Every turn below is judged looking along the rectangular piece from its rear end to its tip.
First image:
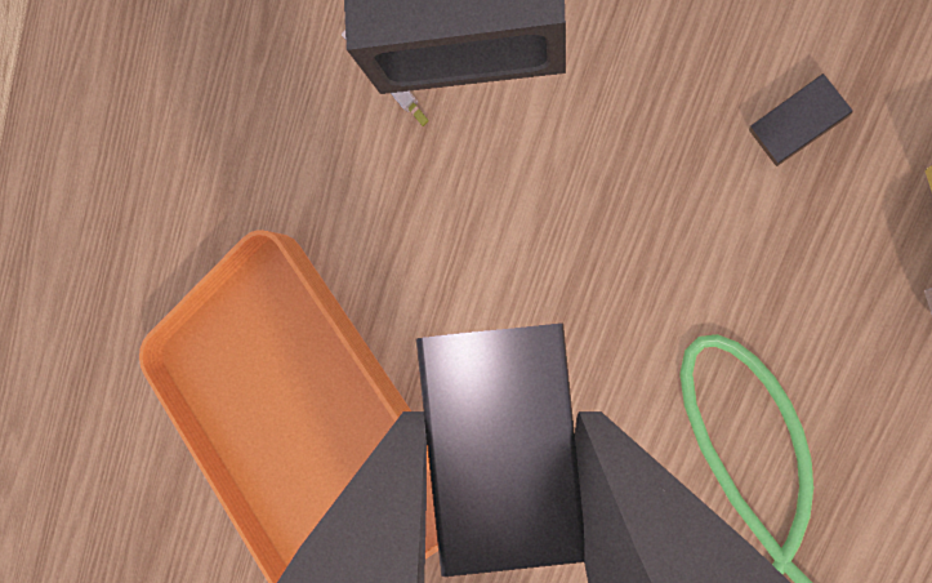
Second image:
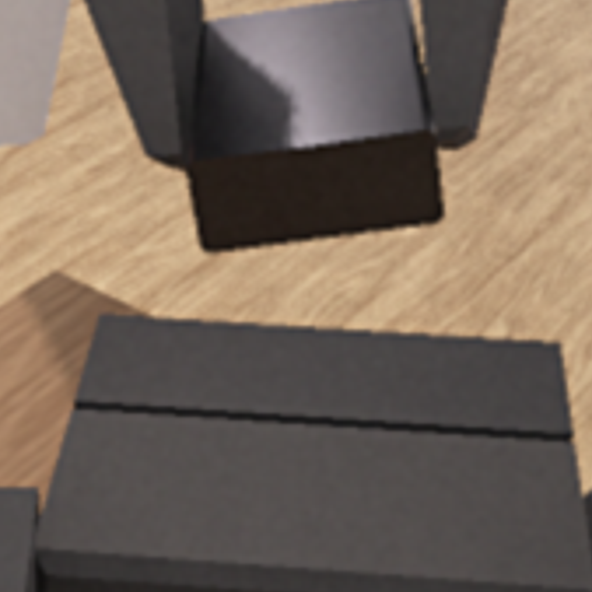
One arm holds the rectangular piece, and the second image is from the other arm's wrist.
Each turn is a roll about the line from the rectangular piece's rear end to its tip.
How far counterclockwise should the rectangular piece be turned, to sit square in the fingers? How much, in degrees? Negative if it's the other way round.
0

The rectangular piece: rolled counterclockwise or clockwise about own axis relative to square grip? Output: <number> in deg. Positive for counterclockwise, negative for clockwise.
0
